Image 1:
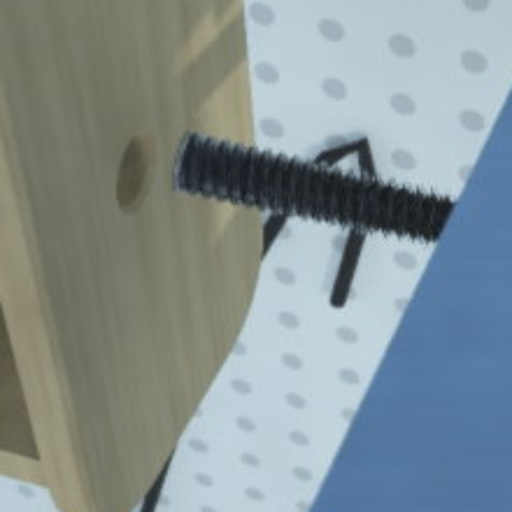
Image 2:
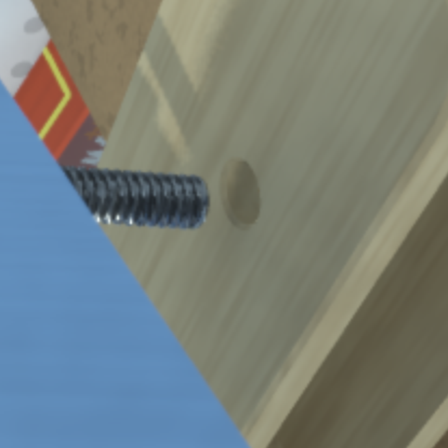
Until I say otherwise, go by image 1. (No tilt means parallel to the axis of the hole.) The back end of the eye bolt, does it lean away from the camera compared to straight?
Yes
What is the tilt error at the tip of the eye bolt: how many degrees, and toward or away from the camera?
11° toward the camera
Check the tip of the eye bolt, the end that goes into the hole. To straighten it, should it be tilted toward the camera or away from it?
Away from it
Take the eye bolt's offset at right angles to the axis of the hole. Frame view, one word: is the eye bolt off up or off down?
up
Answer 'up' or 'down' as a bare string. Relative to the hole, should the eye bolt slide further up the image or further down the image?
down
